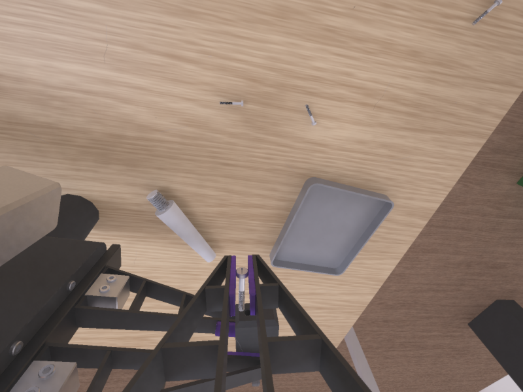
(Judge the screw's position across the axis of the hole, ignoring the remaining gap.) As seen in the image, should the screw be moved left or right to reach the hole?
Right
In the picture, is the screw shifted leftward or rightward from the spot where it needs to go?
It's shifted leftward.
